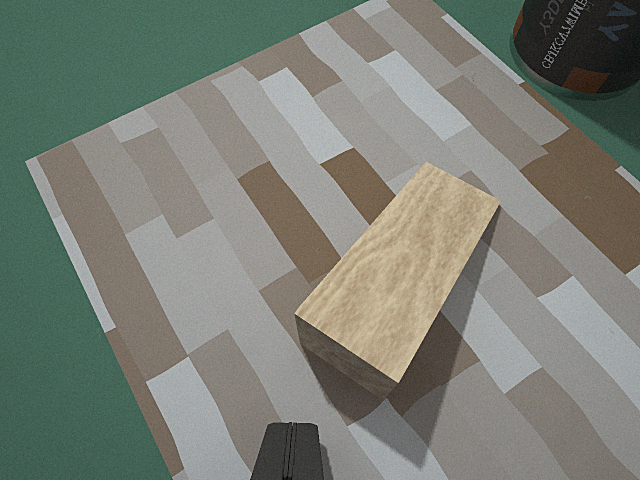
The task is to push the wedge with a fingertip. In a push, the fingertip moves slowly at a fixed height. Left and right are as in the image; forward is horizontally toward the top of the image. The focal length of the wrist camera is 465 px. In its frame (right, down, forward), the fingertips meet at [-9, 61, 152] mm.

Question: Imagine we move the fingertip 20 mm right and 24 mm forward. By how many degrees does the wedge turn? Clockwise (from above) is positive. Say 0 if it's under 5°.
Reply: 0
